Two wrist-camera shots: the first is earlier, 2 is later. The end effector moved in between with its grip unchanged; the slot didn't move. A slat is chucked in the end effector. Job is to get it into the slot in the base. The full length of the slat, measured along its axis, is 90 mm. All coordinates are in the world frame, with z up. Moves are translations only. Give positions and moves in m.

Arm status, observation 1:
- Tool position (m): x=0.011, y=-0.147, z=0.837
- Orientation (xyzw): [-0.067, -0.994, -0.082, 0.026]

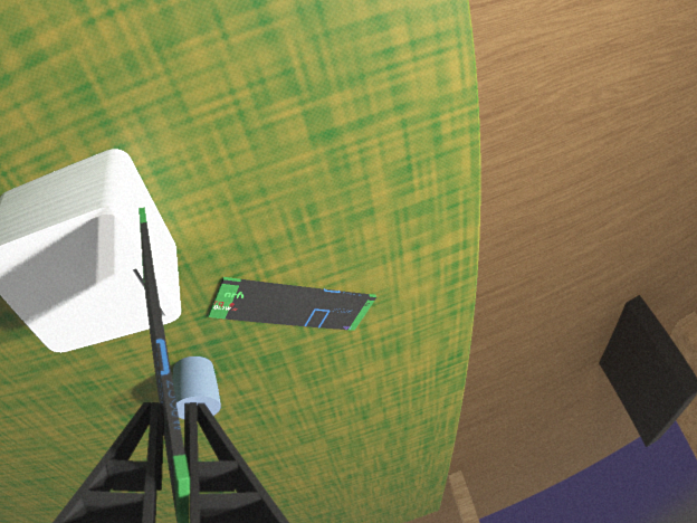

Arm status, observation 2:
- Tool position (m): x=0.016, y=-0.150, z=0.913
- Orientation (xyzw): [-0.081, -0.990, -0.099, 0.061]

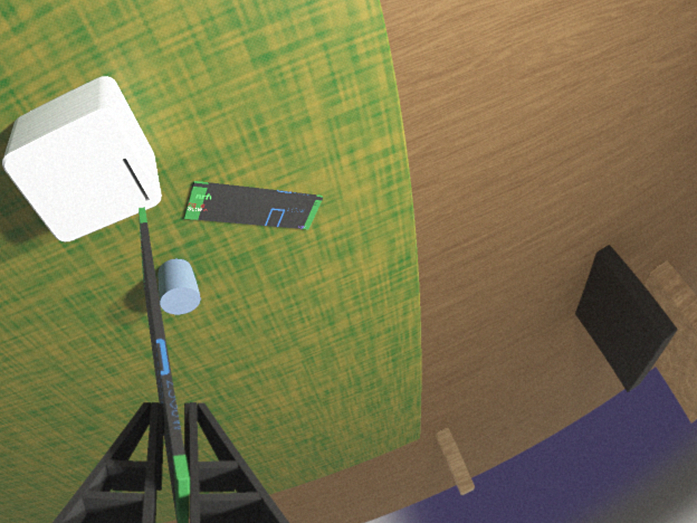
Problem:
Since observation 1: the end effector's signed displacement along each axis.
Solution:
x=0.005, y=-0.003, z=0.076

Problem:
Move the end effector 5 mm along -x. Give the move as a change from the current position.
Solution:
x=-0.005, y=0.000, z=0.000

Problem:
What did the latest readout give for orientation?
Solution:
[-0.081, -0.990, -0.099, 0.061]
